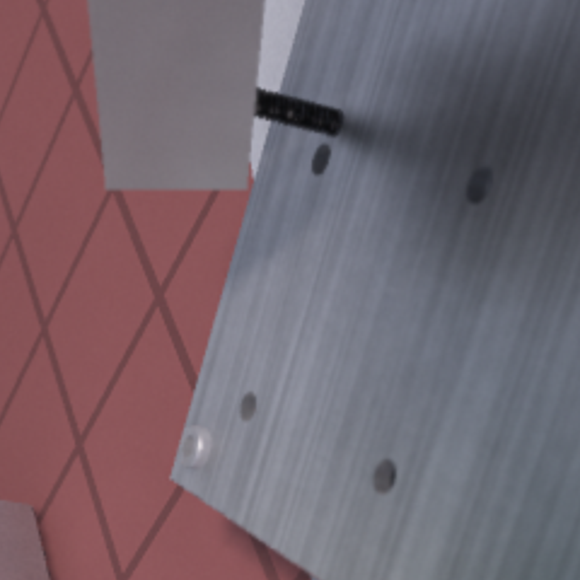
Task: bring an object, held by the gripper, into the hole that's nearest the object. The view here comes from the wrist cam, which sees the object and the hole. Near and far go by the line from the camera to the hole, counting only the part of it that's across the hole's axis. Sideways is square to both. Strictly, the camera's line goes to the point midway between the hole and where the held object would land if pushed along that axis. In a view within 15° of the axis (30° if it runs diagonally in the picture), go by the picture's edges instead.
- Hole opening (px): (320, 159)
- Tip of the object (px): (337, 123)
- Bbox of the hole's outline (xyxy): [311, 143, 330, 175]
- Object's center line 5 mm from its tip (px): (295, 112)
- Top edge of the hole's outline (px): (326, 143)

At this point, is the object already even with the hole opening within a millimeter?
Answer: Yes
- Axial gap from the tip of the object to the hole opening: 0 mm
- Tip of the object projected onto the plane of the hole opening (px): (340, 124)

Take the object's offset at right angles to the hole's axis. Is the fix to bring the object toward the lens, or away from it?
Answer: Away from the lens, 1 mm.

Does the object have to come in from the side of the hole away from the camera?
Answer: No

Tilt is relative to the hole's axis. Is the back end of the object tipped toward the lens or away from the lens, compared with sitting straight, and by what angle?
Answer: Away from the lens, 6°

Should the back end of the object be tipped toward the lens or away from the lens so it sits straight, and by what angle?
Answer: Toward the lens, 6°

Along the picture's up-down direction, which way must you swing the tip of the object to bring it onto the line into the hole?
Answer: Downward

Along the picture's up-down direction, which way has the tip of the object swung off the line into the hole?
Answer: Upward
